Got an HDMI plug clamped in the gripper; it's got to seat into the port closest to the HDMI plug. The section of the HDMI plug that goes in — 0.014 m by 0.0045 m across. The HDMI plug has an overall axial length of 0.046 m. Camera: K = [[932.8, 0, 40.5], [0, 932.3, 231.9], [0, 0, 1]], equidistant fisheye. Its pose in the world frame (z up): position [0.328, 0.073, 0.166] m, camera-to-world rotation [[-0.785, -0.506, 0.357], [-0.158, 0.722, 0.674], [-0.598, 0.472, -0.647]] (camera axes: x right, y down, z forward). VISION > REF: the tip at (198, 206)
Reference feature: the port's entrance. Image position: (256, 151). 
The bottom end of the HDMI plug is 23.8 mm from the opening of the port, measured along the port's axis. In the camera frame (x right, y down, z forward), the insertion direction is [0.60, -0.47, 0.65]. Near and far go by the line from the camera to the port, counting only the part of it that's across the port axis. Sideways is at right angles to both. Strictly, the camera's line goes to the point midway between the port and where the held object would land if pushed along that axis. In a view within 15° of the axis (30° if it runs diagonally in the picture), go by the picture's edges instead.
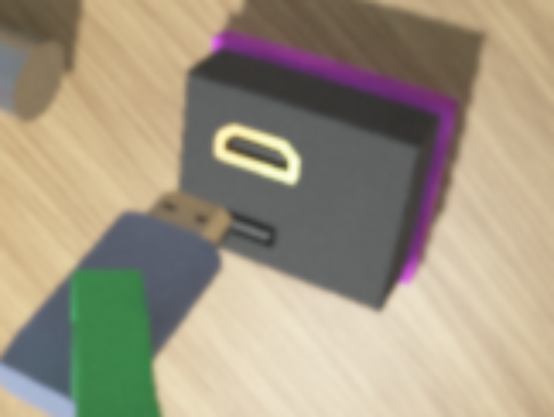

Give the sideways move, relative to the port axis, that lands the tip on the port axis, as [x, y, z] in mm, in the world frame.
[0.0, 0.2, 0.0]

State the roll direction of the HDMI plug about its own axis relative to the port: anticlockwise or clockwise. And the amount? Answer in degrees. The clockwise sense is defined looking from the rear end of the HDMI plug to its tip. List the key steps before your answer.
Across its tip, its midline runs from (163, 193) to (233, 220)
Matched to the port, that would run from (163, 193) to (233, 220)
So it's rolled about 0°
=> 0°

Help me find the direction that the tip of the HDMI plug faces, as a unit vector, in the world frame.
[0.04, -0.21, -0.98]

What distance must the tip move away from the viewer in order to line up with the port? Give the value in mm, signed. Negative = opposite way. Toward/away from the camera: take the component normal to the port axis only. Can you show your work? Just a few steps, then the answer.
Tip at (198, 206), port at (256, 151)
Gap along the axis ≈ 23.8 mm
Pushed straight in, it lands at (257, 150)
Its miss has a component of 0.8 px toward the viewer
Scale that way ≈ 4.15 px/mm
Offset = 0.8 / 4.15 = 0.2 mm
=> 0.2

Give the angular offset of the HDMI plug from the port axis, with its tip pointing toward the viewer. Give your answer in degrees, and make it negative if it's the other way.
11

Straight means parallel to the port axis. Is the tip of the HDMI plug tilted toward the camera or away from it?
toward

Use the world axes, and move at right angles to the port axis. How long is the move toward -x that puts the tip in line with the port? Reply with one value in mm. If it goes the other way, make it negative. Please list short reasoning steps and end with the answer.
Move toward the bottom of the picture ≈ 0.1 mm, along [-0.94, 0.35, 0.00]
Move away from the viewer ≈ 0.2 mm, along [0.35, 0.94, 0.00]
x: 0.1 × -0.94 + 0.2 × 0.35 = 0.0 mm
=> 0.0

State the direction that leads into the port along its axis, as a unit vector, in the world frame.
[0.00, 0.00, -1.00]

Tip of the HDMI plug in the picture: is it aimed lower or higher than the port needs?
higher

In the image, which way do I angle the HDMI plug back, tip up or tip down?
Tip down
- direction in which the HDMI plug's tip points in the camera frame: [0.59, -0.63, 0.50]
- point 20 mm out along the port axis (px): (208, 198)
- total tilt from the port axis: 12°
